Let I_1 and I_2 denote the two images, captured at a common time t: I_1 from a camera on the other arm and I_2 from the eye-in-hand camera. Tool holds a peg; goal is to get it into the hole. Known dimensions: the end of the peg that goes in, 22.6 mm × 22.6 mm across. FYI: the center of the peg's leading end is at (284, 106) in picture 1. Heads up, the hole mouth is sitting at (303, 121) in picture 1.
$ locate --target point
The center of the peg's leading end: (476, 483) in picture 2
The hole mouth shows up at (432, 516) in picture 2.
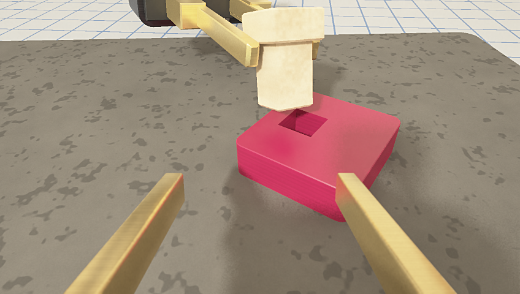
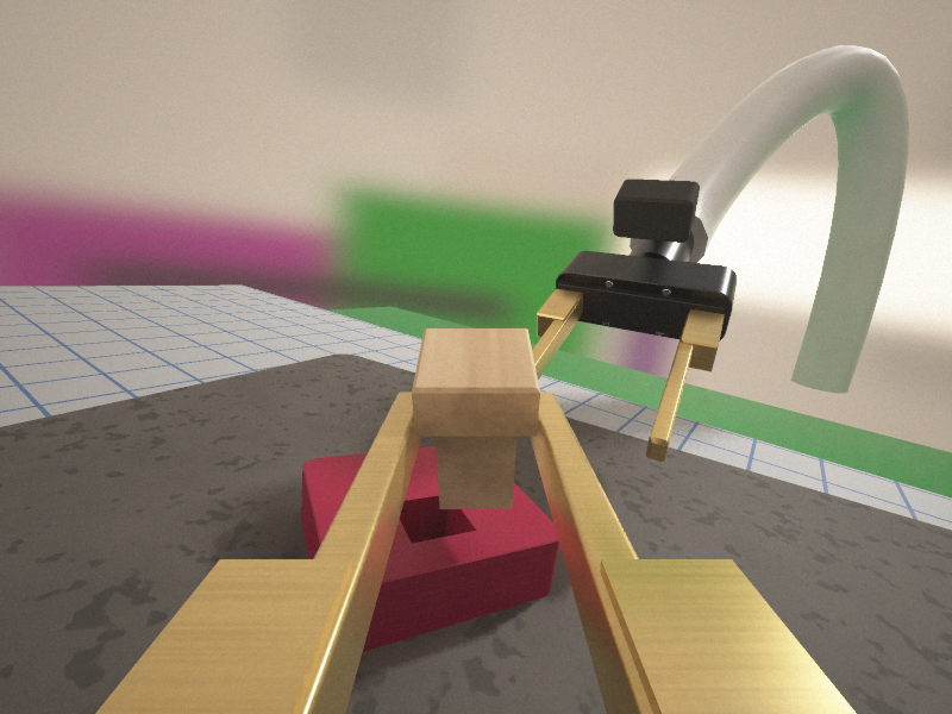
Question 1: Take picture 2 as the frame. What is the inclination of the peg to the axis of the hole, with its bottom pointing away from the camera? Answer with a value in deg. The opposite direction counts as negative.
19

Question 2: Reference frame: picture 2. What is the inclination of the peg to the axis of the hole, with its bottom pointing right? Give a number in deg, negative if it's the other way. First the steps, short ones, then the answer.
Bottom at (476, 483)
50 mm back along its center line: (476, 359)
If it were straight, that would be at (496, 339)
The difference has a component of 19.3 px left
At about 3.43 px/mm, that's 19.3 / 3.43 = 5.6 mm
Its tail end leans asin(5.6 / 50) = 6° that way, so its bottom points right
=> 6

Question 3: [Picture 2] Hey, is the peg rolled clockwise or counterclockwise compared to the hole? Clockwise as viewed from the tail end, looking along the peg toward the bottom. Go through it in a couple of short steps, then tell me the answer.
Across its bottom, its midline runs from (445, 483) to (506, 483)
Matched to the hole, that would run from (448, 494) to (502, 474)
So it's rolled about 25° clockwise
=> Clockwise

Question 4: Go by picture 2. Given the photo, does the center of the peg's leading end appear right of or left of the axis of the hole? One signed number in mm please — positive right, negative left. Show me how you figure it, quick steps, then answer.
Bottom at (476, 483), hole at (432, 516)
Gap along the axis ≈ 14.9 mm
Pushed straight in, it lands at (470, 522)
Its miss has a component of 38.3 px right
Scale that way ≈ 2.9 px/mm
Offset = 38.3 / 2.9 = 13.2 mm
=> 13.2

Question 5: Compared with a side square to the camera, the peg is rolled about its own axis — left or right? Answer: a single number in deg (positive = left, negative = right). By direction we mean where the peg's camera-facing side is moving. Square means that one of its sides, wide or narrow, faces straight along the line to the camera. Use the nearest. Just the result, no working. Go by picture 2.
0
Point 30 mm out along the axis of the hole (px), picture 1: (306, 77)
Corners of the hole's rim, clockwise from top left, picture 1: (277, 124), (296, 108), (328, 119), (310, 137)
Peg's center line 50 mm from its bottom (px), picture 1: (281, 13)
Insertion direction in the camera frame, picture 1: [0.02, 0.78, 0.62]
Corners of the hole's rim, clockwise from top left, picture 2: (391, 502), (449, 493), (476, 530), (411, 543)
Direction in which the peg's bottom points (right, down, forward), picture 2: [0.00, 0.84, 0.55]
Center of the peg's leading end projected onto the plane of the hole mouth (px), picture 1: (284, 127)

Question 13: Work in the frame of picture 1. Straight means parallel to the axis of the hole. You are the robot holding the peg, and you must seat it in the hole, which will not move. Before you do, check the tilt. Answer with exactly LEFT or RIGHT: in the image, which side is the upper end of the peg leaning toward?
LEFT

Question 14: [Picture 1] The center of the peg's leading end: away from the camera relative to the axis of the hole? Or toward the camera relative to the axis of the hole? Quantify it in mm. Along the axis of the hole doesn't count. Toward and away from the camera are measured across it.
Toward, 6.7 mm

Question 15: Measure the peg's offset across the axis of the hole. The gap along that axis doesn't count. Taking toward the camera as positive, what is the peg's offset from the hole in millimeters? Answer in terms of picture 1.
6.7 mm
